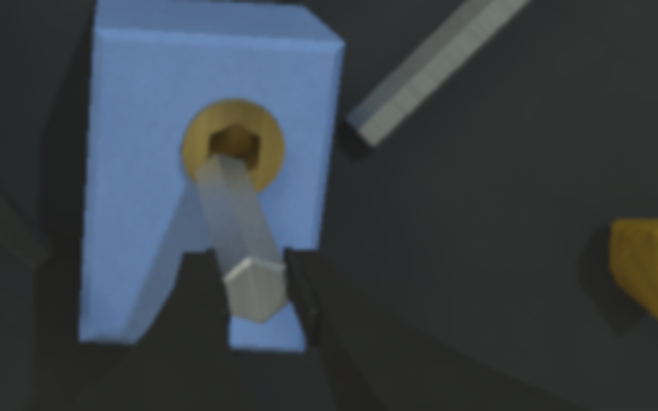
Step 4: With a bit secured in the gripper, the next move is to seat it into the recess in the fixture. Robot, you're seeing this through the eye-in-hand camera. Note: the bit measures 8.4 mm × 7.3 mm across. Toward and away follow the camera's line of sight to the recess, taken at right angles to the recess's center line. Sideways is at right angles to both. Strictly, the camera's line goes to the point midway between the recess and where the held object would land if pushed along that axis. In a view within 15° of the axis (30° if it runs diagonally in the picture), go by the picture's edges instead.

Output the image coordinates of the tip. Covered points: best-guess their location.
x=221, y=179
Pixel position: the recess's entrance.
x=234, y=151
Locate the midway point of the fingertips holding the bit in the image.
x=248, y=263
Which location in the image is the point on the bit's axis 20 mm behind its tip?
x=234, y=223
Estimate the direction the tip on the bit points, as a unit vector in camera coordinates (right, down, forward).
[-0.01, -0.36, 0.93]
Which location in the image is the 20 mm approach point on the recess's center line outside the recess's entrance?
x=249, y=192
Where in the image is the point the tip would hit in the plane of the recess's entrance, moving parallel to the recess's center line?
x=221, y=178
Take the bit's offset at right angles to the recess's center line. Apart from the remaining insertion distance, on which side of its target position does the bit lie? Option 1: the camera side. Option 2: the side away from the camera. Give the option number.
2
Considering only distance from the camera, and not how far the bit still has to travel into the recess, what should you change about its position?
Move it closer to the camera
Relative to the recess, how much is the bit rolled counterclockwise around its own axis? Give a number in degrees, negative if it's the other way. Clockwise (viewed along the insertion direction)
16
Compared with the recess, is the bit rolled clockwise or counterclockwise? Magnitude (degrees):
16 degrees counterclockwise
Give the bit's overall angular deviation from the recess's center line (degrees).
0
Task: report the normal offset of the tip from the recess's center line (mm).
4.5
